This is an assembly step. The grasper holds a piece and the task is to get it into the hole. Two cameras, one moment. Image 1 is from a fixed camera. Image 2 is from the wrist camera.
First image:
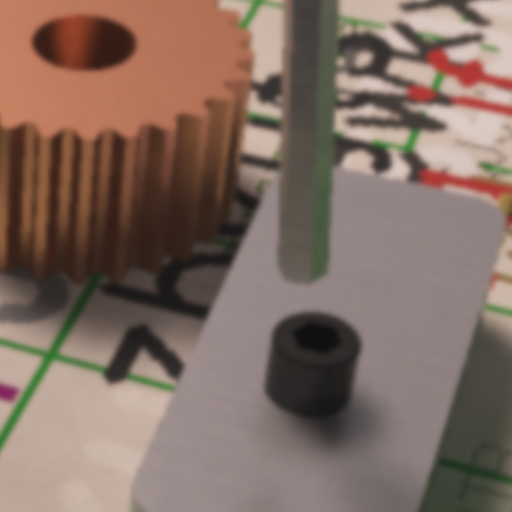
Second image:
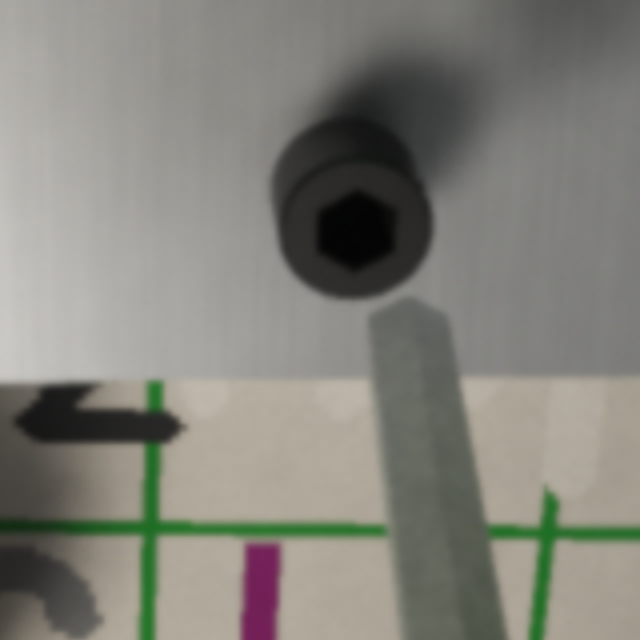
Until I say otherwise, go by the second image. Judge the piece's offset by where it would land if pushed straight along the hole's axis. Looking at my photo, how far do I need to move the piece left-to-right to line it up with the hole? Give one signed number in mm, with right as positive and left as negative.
-1 mm
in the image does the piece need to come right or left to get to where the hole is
left
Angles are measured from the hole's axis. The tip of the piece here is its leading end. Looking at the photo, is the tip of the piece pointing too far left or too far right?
It's pointing too far right.
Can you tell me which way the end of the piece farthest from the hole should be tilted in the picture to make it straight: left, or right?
Right
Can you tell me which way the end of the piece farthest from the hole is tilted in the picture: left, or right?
Left
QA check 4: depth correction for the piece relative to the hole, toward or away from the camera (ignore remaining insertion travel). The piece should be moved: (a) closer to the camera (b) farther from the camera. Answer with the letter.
a
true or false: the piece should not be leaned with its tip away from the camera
false
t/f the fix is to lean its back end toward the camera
true
